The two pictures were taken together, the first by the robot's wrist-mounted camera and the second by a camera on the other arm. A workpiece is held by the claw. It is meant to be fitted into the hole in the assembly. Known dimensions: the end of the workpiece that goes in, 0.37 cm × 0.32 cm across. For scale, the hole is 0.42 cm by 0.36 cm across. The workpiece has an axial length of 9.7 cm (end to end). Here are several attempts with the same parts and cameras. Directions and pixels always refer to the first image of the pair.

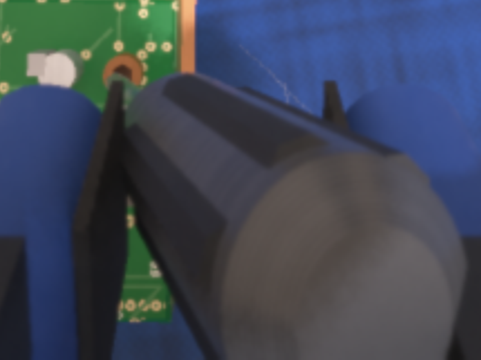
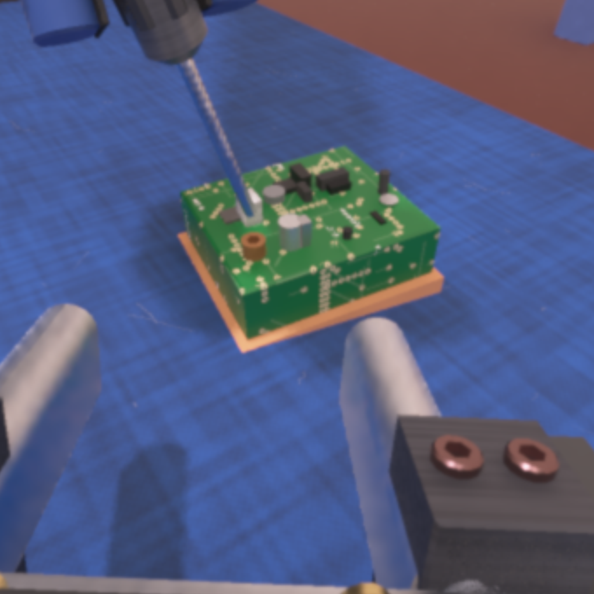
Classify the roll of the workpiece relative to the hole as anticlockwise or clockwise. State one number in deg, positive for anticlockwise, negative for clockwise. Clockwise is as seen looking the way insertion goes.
8.9
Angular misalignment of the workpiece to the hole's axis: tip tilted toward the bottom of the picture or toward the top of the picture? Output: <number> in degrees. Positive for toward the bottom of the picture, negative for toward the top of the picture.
0.4
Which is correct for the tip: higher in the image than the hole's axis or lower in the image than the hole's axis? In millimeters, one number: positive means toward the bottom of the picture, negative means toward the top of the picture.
0.1
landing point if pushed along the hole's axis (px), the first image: (122,75)

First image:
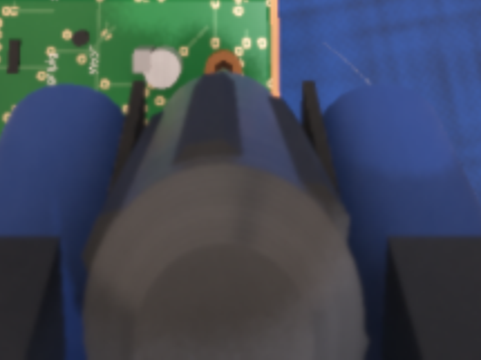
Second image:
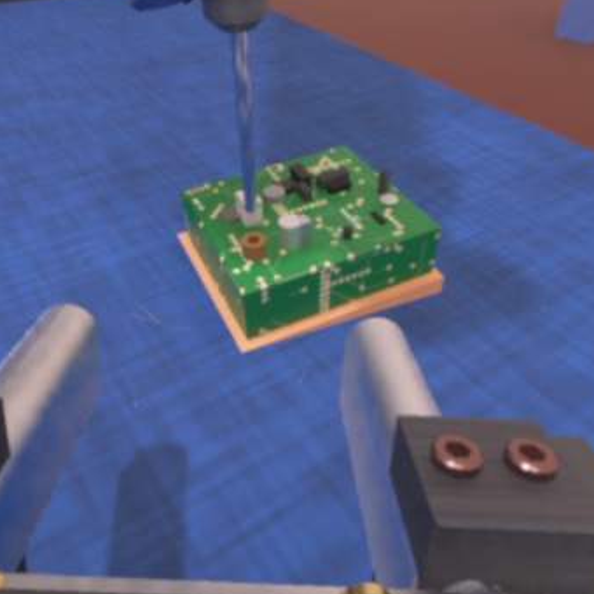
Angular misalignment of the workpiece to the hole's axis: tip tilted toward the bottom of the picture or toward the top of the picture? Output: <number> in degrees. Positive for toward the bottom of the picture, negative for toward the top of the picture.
0.0
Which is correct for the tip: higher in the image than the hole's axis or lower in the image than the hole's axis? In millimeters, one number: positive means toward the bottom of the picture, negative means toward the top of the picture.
0.0
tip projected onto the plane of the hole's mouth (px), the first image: (223,71)

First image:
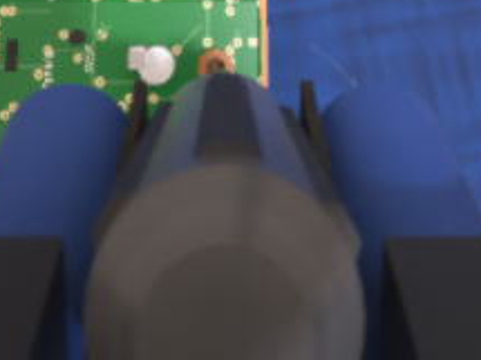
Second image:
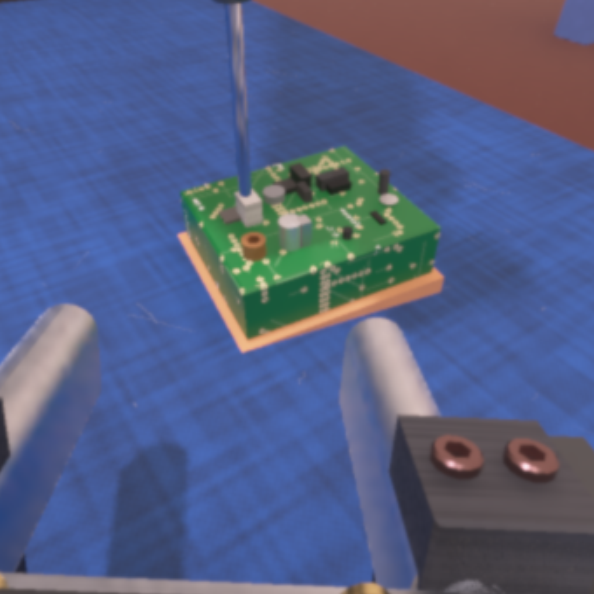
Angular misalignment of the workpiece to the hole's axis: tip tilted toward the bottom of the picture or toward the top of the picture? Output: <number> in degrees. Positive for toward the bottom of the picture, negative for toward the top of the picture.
-2.1
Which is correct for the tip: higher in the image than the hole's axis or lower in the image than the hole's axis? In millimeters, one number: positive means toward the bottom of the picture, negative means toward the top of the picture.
0.5
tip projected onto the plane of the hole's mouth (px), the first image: (221,70)

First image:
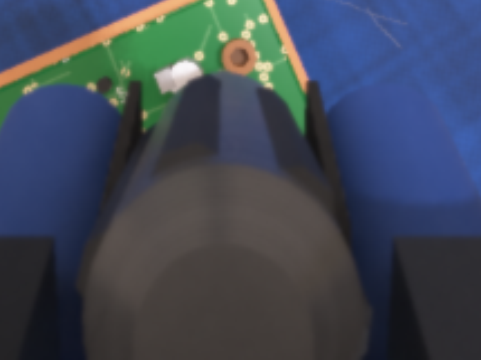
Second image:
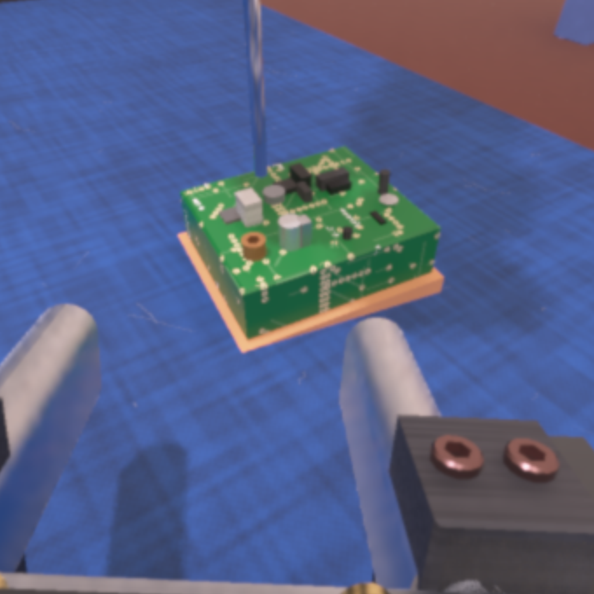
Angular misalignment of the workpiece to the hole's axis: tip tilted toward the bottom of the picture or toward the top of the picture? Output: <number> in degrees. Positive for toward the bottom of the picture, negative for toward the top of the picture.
0.2
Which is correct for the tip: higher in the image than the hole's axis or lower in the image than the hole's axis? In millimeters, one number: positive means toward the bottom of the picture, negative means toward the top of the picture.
1.4
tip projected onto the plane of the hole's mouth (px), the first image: (223,64)
